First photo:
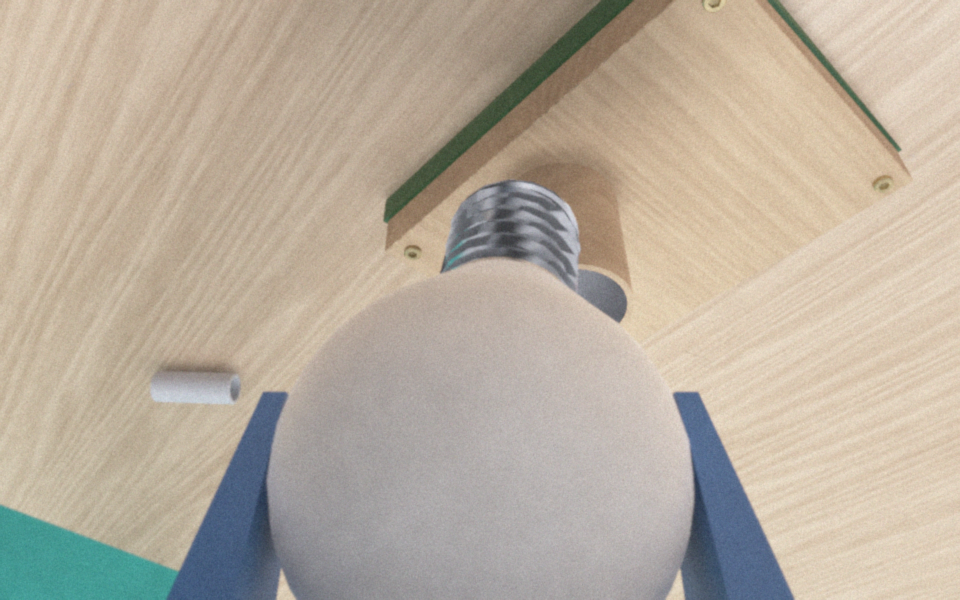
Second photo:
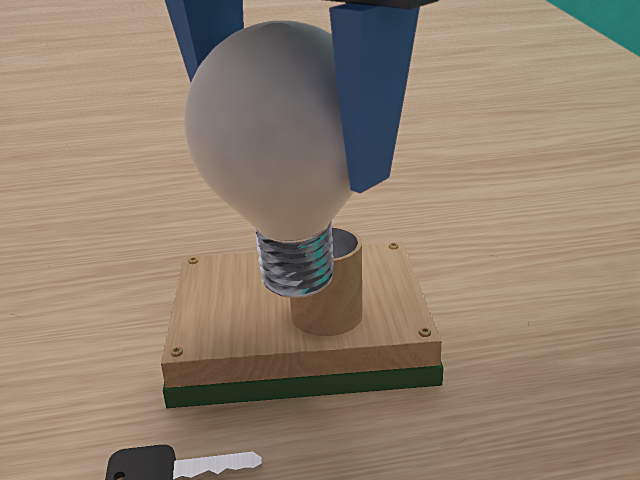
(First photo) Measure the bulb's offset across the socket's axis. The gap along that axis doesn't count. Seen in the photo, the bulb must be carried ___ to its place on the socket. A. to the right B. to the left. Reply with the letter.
A
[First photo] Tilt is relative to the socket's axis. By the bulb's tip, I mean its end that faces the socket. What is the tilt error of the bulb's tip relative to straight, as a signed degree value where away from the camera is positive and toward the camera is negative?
+9°
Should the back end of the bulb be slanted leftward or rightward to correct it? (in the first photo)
It should be slanted rightward.
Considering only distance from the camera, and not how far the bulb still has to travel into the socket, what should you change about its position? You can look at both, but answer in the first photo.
Move it farther from the camera
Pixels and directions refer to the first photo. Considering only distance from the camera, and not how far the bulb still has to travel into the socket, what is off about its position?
It is too close to the camera
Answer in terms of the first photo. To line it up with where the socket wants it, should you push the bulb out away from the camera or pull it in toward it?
Push out
